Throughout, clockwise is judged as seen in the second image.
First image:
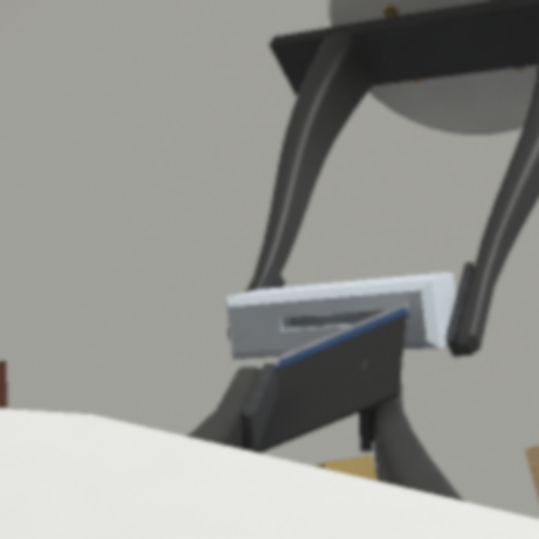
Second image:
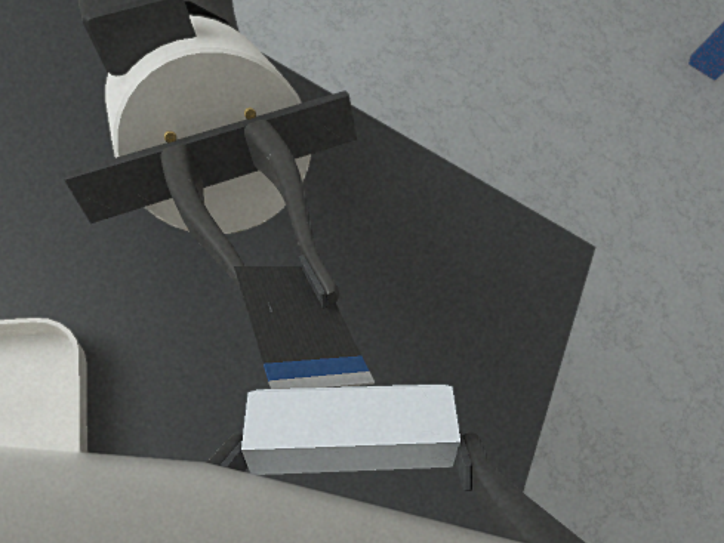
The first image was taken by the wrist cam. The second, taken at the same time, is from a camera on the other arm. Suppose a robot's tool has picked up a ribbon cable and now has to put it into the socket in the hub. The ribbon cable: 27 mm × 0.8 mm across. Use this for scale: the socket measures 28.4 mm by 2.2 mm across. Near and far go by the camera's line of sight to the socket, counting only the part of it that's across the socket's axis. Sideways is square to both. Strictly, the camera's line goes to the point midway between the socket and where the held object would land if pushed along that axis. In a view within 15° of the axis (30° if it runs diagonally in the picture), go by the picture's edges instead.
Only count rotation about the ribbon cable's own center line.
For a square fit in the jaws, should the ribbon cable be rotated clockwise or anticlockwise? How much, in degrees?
Anticlockwise, 22.8°

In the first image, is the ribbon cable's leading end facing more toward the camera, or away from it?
Away

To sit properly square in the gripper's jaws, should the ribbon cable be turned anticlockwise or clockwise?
Anticlockwise
